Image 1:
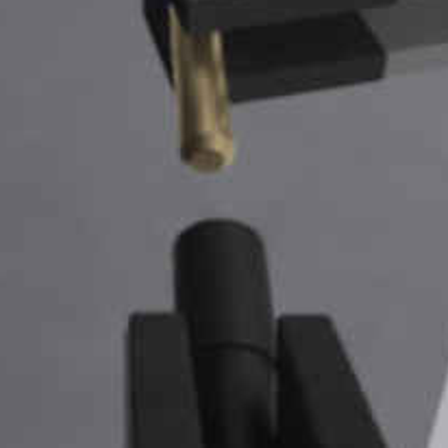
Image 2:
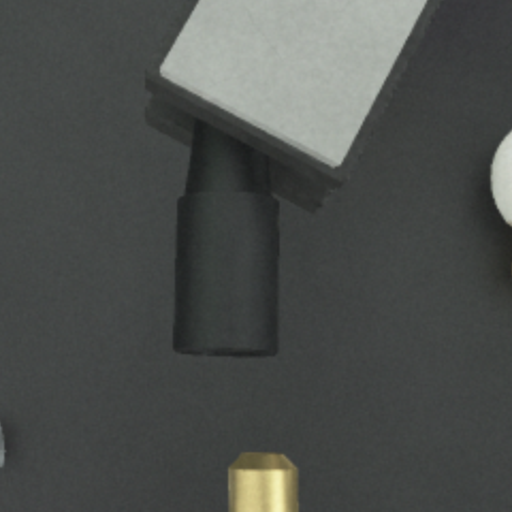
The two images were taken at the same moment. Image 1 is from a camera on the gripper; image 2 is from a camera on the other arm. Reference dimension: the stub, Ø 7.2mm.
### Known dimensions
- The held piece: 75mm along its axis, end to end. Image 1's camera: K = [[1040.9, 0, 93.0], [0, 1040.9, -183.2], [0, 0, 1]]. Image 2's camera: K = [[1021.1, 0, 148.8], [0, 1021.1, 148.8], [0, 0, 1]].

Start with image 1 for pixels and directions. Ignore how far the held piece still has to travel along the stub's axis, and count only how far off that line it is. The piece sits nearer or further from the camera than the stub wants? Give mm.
Further, 3.9 mm.
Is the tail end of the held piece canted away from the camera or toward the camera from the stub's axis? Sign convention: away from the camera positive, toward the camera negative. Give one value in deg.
-2
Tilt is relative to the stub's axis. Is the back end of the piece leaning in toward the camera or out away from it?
toward
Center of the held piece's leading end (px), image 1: (218,249)
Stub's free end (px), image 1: (208,161)
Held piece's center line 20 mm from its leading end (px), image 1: (231,407)
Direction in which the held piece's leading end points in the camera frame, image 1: [0.04, -0.46, 0.89]
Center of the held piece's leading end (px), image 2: (225,353)
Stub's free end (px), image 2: (262,453)
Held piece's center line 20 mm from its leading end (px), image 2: (228,173)
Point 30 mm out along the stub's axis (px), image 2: (255,176)
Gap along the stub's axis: 10.4 mm
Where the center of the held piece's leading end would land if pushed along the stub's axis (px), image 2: (226,454)
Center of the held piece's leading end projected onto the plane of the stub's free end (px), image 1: (212,182)
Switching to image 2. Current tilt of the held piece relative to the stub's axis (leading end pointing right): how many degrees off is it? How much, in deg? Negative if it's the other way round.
-2
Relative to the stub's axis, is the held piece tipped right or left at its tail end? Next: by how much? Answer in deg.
Right, 2 degrees
